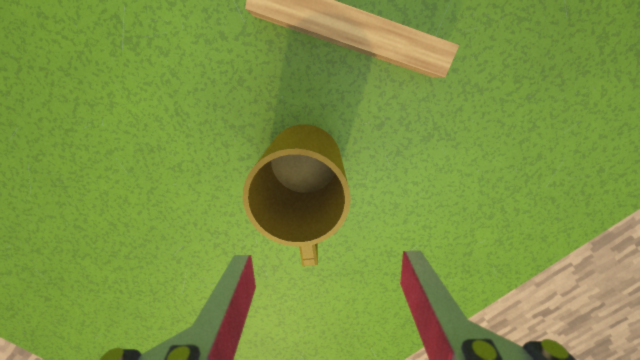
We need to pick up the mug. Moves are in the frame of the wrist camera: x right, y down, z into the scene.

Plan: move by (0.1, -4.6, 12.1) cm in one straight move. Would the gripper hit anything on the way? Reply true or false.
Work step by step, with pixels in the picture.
Path of the gripper's tip: (327, 269) to (324, 164)
Height above the table: 16.4 cm to 3.4 cm
After 10.0 cm, a finger hits the mug at (251, 180).
Answer: true

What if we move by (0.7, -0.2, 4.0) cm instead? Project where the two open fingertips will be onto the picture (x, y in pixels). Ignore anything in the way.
(285, 242) and (391, 239)

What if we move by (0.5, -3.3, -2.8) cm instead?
(246, 185) and (451, 179)

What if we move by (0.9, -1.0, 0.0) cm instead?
(276, 244) and (424, 240)

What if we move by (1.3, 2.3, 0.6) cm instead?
(289, 324) and (429, 321)

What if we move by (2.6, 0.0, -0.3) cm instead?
(323, 274) and (476, 270)

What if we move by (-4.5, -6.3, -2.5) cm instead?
(73, 76) and (268, 69)
